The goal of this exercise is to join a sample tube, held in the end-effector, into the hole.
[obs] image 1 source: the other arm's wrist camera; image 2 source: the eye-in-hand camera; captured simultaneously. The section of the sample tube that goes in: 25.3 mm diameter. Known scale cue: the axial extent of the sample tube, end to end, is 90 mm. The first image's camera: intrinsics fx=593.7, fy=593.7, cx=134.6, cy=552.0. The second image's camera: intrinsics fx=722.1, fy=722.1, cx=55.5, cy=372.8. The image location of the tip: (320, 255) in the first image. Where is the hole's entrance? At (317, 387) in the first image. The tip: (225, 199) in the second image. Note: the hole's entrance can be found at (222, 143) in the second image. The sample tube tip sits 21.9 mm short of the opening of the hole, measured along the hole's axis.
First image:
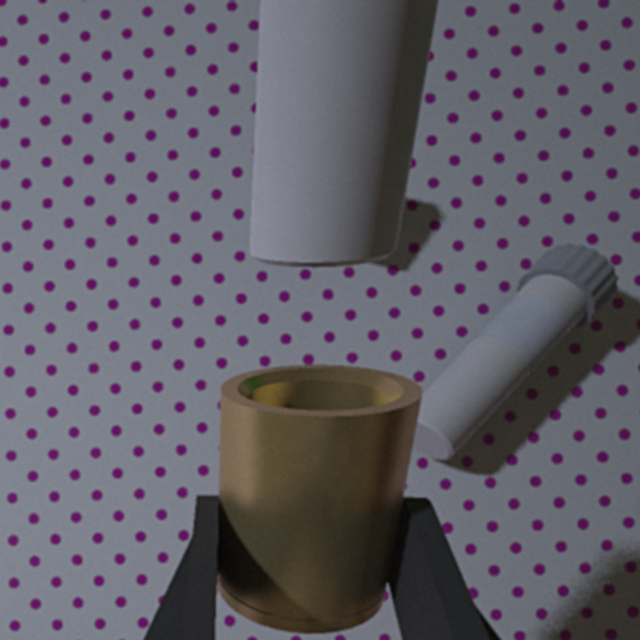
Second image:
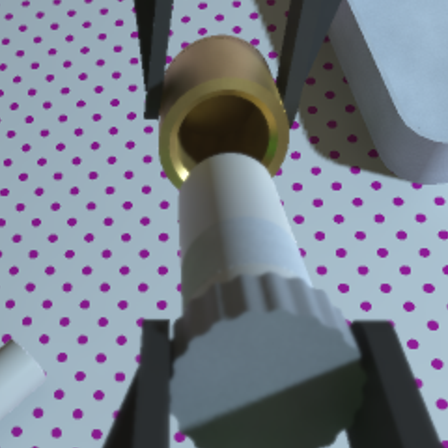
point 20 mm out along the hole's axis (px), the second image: (227, 172)
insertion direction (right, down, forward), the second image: [0.12, -0.62, 0.77]
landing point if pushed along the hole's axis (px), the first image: (309, 378)
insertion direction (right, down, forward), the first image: [0.06, 0.86, 0.50]

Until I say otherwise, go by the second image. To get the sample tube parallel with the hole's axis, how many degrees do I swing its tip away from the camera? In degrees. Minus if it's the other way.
-4.6

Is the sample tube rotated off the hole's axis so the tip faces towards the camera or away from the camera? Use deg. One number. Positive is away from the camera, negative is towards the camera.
4.6
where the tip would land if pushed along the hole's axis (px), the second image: (221, 166)

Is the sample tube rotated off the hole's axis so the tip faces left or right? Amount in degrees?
left, 1.2°
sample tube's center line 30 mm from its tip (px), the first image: (343, 37)
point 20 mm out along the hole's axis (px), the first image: (329, 270)
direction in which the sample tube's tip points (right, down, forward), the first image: [0.06, 0.82, 0.57]

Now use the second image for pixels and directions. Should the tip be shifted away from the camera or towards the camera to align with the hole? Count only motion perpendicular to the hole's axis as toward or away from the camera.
towards

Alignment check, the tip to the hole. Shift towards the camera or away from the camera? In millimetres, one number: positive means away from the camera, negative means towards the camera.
-6.6

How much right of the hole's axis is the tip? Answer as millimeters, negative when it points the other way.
-1.3

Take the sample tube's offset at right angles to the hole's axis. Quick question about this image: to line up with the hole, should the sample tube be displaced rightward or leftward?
It should be displaced rightward.
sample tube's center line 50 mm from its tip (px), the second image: (242, 284)

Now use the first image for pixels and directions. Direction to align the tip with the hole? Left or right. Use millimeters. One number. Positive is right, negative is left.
1.7

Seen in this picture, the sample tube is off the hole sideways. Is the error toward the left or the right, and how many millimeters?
Toward the left, 1.7 mm
